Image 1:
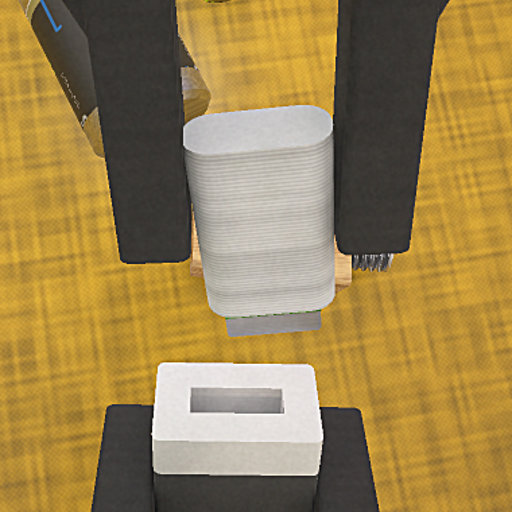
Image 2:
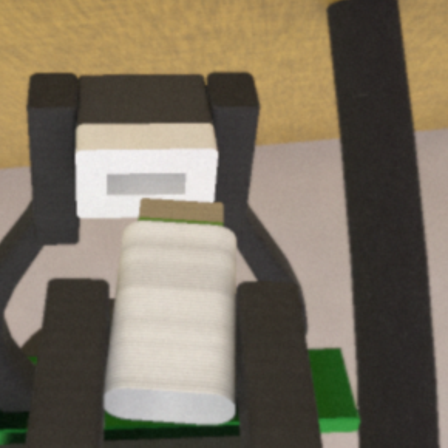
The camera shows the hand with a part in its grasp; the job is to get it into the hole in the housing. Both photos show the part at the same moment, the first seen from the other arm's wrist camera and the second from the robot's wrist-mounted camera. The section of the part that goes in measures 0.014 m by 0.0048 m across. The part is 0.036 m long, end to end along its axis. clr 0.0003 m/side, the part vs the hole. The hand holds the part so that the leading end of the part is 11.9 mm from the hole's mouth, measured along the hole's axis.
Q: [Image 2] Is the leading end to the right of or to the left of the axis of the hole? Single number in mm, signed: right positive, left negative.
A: 5.8
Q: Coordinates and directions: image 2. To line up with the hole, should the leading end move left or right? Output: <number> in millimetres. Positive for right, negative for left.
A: -5.8
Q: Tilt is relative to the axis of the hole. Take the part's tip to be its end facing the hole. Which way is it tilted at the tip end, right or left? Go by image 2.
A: right
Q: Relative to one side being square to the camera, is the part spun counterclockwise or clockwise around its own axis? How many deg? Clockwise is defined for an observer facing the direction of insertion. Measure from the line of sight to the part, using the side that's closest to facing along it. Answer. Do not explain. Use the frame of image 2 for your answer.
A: Counterclockwise, 0.4 degrees
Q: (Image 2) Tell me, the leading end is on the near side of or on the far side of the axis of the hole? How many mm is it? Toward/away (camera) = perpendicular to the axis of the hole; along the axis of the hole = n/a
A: Near side, 4.2 mm
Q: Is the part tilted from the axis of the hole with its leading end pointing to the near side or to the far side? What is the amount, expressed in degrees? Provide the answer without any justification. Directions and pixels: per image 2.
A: Near side, 6.9 degrees
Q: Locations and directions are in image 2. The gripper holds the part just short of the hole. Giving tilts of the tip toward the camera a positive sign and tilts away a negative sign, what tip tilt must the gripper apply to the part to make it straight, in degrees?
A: -6.9°
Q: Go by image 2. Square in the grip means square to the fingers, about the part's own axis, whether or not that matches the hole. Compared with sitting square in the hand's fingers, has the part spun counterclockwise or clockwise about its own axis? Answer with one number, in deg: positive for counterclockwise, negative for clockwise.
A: 0.2
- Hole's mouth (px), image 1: (236, 400)
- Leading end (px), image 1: (273, 321)
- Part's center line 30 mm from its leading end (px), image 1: (259, 165)
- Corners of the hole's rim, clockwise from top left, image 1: (190, 387), (282, 388), (284, 413), (189, 412)
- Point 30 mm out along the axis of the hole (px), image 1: (243, 243)
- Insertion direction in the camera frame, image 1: [-0.02, 0.83, 0.56]
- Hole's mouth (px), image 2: (146, 184)
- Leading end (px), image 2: (181, 208)
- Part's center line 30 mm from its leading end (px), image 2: (170, 369)
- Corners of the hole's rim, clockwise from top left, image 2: (106, 173), (186, 172), (184, 194), (106, 195)
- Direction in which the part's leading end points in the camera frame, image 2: [0.06, -0.66, 0.75]
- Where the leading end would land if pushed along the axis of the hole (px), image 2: (176, 163)
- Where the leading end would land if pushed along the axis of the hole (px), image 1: (269, 378)
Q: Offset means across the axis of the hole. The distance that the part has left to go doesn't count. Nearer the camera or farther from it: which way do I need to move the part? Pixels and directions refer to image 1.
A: Nearer the camera.
